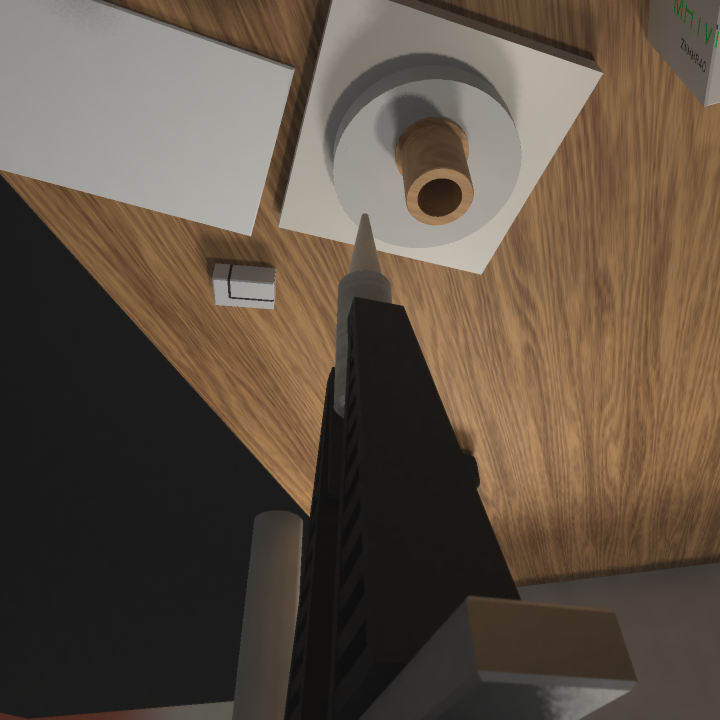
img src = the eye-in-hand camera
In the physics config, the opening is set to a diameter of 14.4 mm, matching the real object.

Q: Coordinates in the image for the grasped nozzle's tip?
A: (364, 216)
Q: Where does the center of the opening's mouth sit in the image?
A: (439, 198)
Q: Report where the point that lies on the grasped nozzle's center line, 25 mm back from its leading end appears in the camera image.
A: (364, 284)
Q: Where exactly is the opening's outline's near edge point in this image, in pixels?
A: (438, 178)
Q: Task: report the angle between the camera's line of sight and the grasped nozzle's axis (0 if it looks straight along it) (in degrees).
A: 41°
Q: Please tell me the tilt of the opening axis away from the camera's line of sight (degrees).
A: 35°
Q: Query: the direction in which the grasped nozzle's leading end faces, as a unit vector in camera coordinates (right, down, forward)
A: [0.01, -0.82, 0.57]
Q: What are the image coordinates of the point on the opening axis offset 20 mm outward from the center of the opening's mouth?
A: (446, 236)
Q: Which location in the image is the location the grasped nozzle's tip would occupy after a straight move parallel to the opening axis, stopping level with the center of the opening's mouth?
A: (363, 160)
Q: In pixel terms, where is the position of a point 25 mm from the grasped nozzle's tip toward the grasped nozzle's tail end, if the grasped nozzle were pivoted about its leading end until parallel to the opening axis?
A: (366, 277)
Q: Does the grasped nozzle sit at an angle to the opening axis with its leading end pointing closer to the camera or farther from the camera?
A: closer
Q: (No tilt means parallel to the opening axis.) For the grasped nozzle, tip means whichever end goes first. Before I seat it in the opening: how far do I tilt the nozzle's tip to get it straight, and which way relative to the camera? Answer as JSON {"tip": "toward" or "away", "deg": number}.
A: {"tip": "away", "deg": 6}
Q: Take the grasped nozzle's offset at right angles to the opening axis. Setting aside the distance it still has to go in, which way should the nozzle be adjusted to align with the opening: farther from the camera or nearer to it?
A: Farther
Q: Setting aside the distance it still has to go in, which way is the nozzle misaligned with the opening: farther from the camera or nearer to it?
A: Nearer
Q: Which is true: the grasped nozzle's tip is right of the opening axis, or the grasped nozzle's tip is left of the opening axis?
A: left
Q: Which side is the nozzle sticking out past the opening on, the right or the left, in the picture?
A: left
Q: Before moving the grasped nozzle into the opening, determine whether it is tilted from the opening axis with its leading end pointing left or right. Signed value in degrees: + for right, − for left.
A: 2
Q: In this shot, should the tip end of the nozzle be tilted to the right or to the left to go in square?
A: It should be tilted to the left.
